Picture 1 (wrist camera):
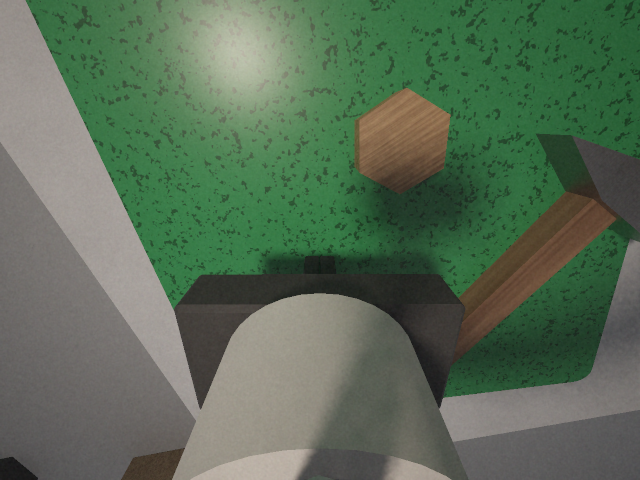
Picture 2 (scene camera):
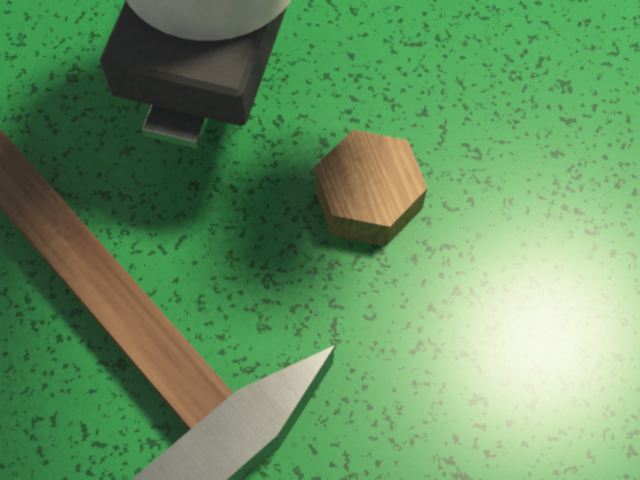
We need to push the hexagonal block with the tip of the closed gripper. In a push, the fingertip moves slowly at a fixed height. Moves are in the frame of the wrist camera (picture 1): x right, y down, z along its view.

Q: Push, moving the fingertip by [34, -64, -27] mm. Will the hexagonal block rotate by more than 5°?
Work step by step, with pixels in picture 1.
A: The push goes from [319, 273] to [381, 164].
In picture 1, it goes mostly up.
The center of mass is at [397, 143].
The push's line passes through the center of mass.
Pushing up, through the center of mass, slides it with almost no turn.
Answer: No.

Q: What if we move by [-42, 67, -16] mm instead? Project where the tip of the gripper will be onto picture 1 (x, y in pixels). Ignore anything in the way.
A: [249, 388]

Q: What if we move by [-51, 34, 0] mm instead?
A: [241, 324]
